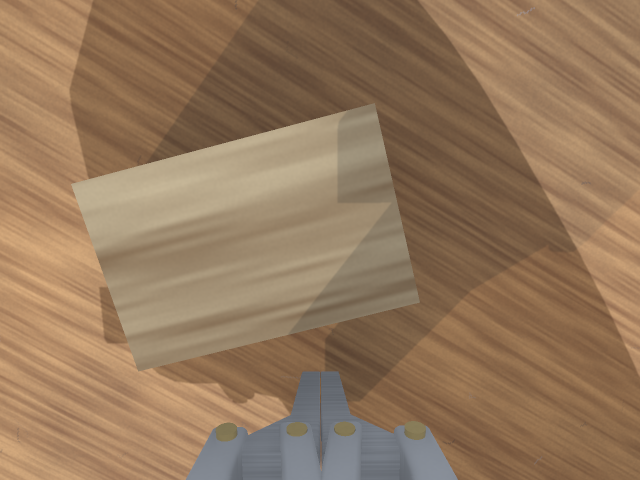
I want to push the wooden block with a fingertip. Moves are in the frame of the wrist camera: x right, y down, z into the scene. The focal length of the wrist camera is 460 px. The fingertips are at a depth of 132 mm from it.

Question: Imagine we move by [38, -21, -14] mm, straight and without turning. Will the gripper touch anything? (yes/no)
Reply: no
